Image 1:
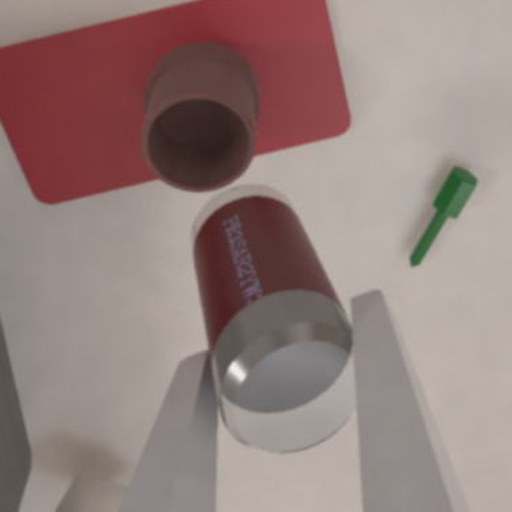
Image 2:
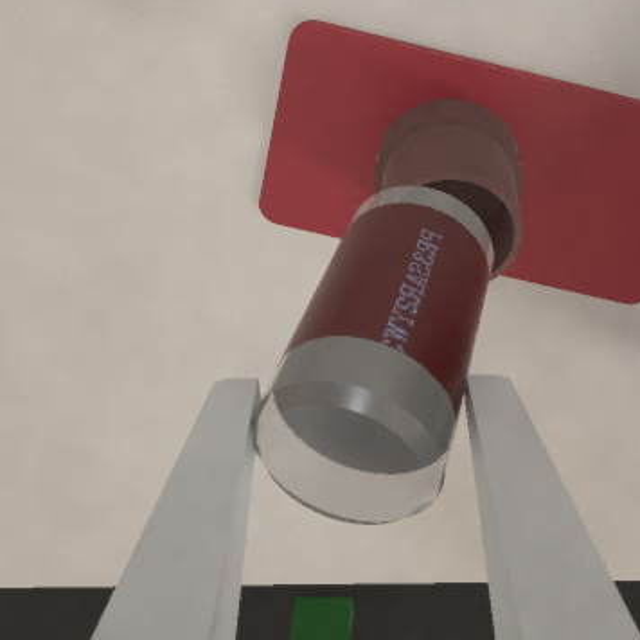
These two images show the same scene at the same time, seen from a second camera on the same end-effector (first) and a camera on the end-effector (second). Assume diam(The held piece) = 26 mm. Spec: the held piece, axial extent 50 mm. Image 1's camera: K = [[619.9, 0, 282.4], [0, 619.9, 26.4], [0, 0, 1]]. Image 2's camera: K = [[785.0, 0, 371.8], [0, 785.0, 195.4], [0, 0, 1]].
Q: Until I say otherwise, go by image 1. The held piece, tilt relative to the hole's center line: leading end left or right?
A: Left

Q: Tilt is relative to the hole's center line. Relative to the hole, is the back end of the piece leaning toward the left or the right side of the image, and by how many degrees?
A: Toward the right side, 9 degrees

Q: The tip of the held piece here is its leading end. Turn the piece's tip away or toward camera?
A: toward

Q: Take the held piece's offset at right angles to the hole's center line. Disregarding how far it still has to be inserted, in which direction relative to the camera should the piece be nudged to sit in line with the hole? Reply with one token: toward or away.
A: toward

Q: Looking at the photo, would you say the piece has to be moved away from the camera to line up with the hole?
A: No
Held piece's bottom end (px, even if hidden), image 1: (243, 228)
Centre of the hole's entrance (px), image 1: (198, 144)
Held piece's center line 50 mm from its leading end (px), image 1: (298, 396)
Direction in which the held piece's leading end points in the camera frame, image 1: [-0.24, -0.25, 0.94]
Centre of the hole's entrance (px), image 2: (449, 235)
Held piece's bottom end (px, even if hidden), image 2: (421, 242)
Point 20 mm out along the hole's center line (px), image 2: (451, 294)
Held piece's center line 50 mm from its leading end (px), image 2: (341, 465)
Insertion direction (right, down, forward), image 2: [0.07, -0.52, 0.85]
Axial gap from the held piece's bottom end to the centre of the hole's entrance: 22.9 mm
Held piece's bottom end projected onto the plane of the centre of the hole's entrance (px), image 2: (423, 177)
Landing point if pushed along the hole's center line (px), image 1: (242, 174)
